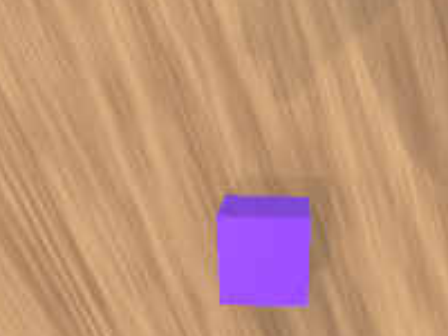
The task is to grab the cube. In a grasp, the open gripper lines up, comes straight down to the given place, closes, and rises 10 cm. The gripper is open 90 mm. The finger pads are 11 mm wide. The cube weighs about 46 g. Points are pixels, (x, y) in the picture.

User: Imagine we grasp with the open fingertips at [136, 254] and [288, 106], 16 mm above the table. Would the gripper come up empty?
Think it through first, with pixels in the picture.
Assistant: Way in: clear.
Between the pads: nothing. They close 4 mm to the side of it.
Answer: Yes.
